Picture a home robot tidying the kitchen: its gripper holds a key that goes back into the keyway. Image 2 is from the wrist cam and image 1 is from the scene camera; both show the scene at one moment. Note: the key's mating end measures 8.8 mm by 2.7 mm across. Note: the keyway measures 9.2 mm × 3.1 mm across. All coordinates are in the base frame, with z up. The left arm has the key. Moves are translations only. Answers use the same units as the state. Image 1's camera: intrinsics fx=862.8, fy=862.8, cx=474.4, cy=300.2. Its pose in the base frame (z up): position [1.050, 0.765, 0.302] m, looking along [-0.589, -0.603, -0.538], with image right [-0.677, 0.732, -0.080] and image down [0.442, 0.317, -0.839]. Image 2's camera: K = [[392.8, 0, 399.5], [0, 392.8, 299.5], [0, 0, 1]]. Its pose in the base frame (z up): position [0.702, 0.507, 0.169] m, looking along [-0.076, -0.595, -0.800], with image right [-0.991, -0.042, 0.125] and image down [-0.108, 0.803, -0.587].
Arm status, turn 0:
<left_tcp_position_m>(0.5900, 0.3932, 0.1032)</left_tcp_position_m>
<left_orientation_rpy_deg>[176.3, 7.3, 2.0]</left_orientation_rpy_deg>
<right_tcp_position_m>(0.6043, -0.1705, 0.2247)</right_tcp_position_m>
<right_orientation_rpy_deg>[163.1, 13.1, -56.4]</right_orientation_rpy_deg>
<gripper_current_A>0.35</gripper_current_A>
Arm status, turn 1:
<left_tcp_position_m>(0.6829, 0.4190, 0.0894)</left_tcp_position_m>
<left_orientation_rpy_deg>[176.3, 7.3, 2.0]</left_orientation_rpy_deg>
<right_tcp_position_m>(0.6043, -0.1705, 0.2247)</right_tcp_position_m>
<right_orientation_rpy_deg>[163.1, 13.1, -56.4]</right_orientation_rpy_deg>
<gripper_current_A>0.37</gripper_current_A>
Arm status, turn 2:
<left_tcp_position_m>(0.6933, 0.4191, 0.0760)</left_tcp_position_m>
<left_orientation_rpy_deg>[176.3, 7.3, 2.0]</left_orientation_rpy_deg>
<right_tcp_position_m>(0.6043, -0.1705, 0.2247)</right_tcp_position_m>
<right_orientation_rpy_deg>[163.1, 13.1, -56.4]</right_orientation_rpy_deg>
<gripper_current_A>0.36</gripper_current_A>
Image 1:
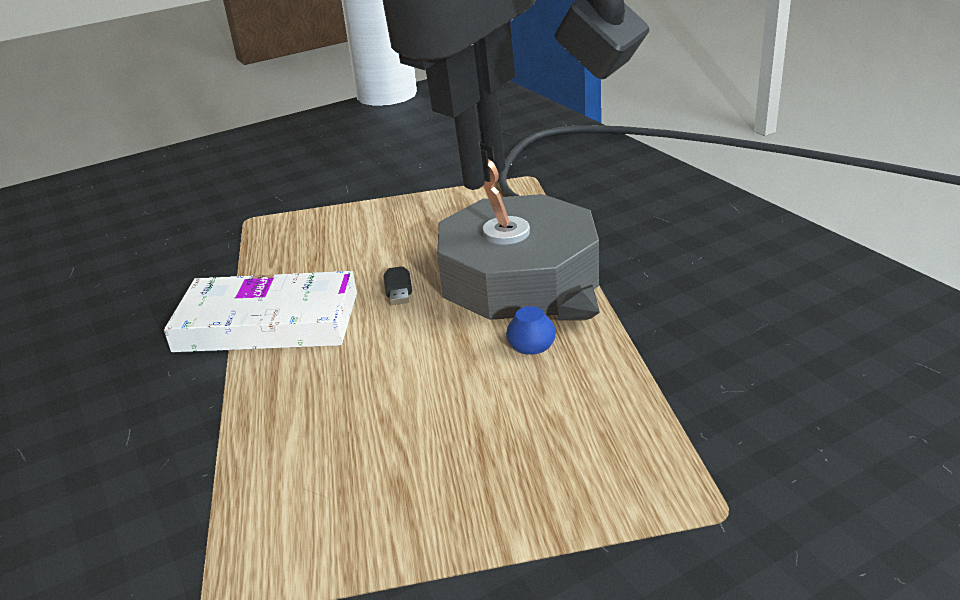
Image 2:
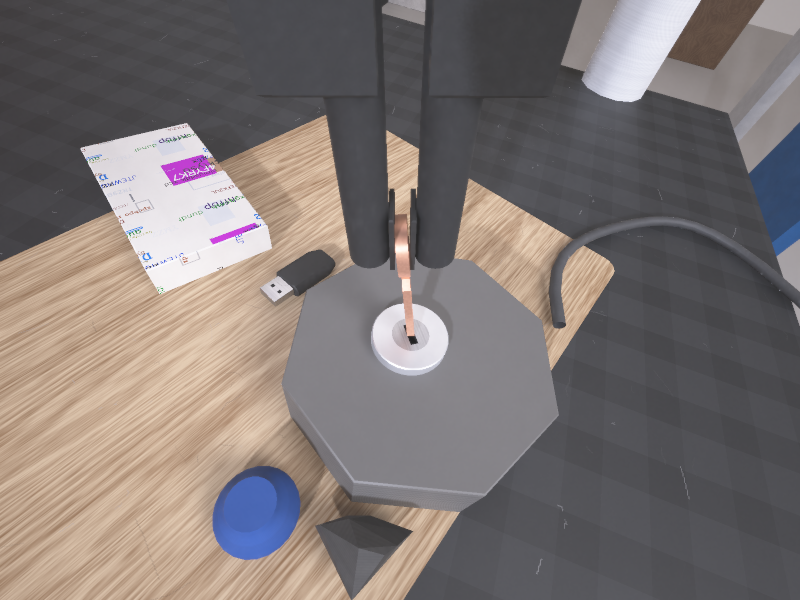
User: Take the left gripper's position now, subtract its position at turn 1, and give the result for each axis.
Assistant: (0.0104, 0.0001, -0.0134)
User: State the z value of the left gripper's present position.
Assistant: 0.0760
